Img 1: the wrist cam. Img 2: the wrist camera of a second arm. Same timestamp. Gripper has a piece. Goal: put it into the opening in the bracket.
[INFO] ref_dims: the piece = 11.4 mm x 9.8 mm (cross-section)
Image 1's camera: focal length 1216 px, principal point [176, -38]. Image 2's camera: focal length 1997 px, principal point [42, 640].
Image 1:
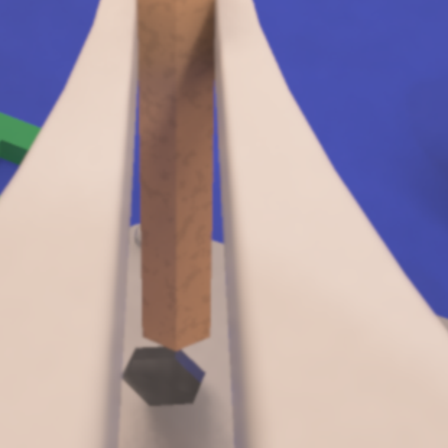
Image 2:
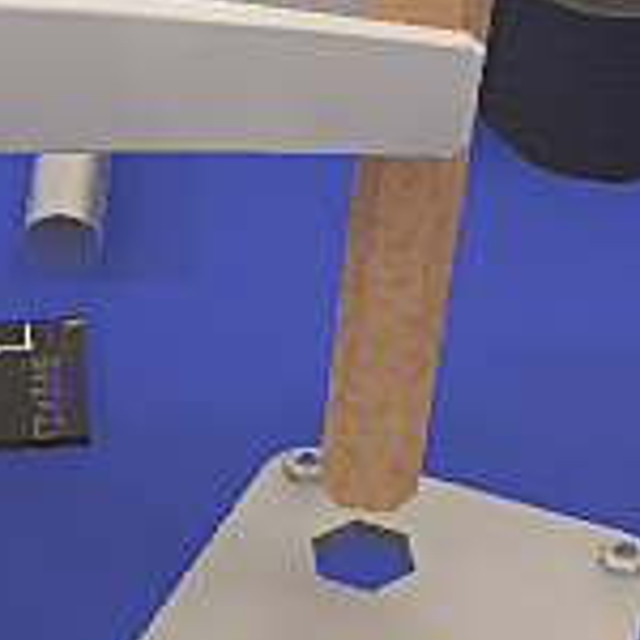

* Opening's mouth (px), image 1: [163, 375]
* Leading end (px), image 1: [176, 323]
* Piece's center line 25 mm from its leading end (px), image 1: [176, 180]
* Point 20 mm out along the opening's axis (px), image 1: [184, 273]
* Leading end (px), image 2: [367, 488]
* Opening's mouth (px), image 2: [363, 555]
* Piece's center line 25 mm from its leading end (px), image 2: [394, 290]
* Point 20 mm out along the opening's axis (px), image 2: [372, 421]
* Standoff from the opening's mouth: 0.011 m
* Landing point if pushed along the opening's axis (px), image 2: [362, 556]
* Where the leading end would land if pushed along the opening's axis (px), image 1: [165, 375]
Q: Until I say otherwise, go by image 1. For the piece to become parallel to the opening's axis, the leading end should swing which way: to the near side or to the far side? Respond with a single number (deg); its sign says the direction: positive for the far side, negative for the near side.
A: 2
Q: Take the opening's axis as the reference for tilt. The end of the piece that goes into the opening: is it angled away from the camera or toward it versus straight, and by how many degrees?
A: Toward the camera, 2°
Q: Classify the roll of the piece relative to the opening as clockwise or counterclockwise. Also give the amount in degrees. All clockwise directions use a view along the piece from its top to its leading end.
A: 18 deg counterclockwise
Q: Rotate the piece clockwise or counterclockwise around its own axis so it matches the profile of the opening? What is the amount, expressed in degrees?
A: 18 deg clockwise
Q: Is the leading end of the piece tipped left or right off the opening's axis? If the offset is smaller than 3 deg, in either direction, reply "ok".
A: Right
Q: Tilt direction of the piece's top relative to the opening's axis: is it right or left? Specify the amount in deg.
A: 9 deg left
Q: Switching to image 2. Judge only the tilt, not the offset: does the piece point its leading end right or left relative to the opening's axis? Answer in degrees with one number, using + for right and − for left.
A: -3
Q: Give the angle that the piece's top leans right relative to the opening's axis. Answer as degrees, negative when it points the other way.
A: 3
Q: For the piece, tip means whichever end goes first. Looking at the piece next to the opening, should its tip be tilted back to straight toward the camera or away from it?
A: Its tip should be tilted back away from the camera.
